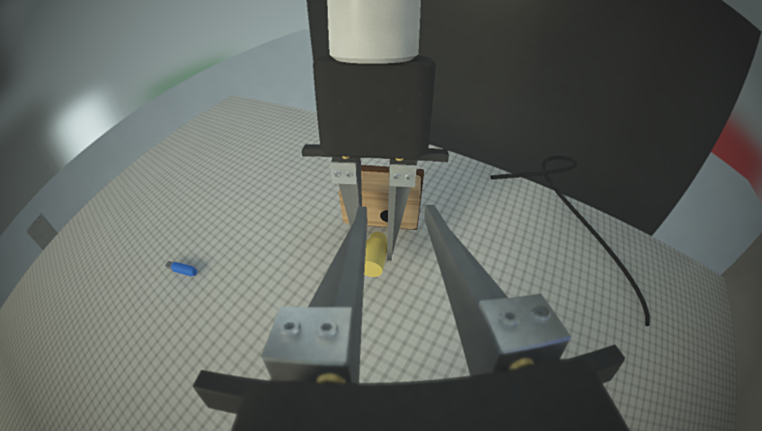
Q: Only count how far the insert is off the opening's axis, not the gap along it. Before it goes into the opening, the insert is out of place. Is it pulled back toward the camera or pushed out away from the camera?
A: Pushed out
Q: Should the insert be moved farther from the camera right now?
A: No
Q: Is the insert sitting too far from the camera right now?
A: Yes
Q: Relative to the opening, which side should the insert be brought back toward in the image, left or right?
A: Right
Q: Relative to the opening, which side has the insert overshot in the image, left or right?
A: Left
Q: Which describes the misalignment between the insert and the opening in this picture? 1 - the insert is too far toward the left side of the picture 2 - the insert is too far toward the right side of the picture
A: 1
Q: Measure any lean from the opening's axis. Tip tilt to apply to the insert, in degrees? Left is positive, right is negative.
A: +4.8°
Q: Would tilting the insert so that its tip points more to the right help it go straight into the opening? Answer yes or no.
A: no
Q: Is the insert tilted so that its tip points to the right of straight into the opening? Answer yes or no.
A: yes
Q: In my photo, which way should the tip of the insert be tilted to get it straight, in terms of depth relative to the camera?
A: Toward the camera
